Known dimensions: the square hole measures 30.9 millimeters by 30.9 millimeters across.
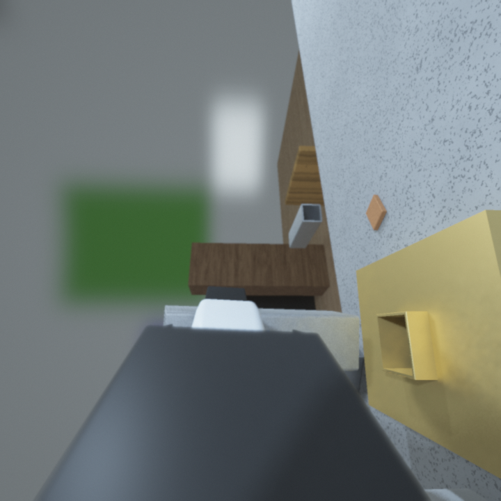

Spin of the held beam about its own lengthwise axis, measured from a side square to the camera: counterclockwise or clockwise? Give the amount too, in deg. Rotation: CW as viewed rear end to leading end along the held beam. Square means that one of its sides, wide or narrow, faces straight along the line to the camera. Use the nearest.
10.5 degrees clockwise
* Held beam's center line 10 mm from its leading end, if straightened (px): [326, 338]
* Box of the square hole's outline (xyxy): [377, 314, 412, 376]
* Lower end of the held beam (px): [342, 338]
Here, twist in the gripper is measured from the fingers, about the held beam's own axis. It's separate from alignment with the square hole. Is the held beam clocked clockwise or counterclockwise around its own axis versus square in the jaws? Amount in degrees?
15.7 degrees counterclockwise
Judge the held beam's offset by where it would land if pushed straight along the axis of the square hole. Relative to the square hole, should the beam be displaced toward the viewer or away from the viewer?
Toward the viewer
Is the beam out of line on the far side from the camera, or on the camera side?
On the far side from the camera, 9 mm.
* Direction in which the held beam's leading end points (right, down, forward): [0.95, 0.09, 0.29]
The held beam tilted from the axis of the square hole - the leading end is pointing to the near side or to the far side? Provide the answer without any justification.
Far side
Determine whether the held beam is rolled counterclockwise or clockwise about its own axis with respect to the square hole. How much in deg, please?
8.8 degrees clockwise
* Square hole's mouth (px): [393, 343]
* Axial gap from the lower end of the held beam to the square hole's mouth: 26 mm
